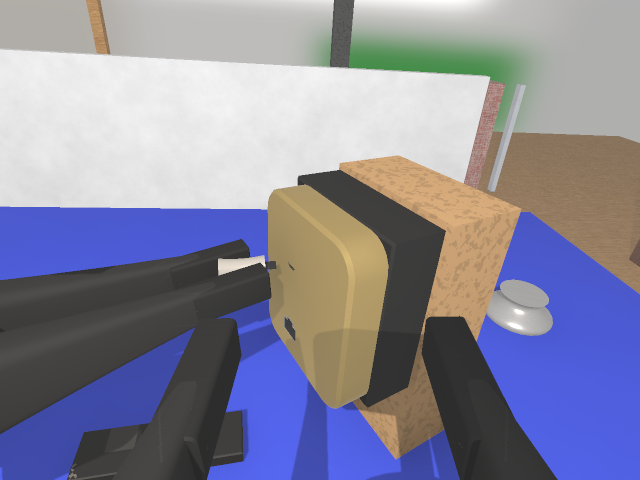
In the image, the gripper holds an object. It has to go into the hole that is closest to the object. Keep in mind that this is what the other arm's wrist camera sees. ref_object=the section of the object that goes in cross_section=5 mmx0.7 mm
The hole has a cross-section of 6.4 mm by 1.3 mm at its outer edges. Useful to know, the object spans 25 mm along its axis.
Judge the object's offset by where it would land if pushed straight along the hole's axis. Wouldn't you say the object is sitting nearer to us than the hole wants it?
No

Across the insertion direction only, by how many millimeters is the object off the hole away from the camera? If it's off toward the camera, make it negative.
+7.2 mm

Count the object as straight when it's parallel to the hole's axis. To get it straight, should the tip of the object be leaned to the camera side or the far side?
Lean it 16° to the far side.

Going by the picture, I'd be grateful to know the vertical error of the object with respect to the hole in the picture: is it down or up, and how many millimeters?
Up, 2.5 mm

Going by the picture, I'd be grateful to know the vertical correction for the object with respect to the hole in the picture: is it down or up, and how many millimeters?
Down, 2.5 mm

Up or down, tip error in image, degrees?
Down 10°

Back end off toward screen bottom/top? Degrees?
Toward screen top, 10°

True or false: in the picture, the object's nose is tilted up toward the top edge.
False
